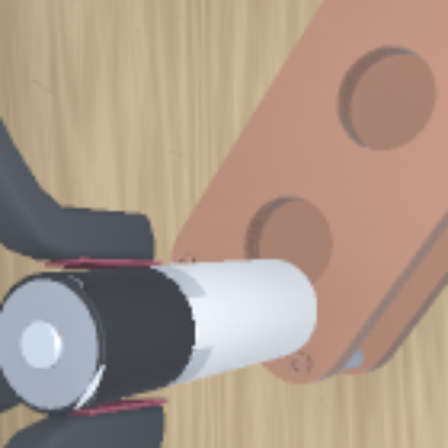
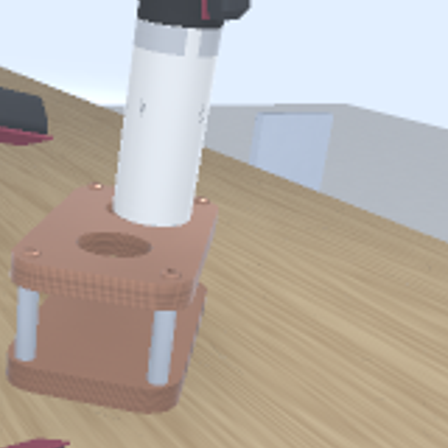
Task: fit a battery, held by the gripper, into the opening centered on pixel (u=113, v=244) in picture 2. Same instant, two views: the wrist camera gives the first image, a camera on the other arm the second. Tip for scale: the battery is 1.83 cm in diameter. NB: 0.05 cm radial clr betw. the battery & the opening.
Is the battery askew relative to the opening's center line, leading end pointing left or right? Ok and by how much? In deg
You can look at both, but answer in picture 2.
2° left

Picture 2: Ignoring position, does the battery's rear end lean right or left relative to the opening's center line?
right

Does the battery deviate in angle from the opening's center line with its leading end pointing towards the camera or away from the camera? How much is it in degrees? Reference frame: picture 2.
3° away

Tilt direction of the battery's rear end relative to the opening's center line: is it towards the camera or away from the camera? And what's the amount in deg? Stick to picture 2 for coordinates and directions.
3° towards

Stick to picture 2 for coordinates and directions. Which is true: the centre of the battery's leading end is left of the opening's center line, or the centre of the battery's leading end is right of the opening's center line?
right

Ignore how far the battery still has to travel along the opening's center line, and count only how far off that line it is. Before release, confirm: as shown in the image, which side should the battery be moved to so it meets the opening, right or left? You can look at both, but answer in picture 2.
Left

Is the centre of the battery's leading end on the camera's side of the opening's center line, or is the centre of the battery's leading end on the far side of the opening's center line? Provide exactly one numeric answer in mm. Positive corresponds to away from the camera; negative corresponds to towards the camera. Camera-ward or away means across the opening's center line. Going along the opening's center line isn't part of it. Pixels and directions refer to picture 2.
-9.6

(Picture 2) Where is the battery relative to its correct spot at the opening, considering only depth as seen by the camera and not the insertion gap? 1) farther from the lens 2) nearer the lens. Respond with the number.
2
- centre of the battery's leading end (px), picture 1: (272, 308)
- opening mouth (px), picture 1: (286, 245)
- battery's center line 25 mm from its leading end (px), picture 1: (204, 319)
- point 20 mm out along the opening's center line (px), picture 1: (238, 239)
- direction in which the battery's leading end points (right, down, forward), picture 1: [0.52, -0.08, 0.85]
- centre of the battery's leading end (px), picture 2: (151, 213)
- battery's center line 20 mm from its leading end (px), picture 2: (163, 129)
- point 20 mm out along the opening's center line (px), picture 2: (121, 166)
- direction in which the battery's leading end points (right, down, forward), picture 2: [-0.10, 0.90, 0.41]
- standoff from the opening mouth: 11.6 mm
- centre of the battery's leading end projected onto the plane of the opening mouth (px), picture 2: (146, 260)
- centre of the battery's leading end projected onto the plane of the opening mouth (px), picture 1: (299, 307)

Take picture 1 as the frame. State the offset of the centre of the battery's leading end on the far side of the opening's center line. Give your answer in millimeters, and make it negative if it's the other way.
-3.4

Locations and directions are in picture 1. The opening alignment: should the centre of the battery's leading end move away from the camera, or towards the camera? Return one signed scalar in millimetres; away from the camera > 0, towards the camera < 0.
3.4

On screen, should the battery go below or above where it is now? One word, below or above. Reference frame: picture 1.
above

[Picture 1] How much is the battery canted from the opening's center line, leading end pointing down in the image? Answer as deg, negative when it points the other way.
-4

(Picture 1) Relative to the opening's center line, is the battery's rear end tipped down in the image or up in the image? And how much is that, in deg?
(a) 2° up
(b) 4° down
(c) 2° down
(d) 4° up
b
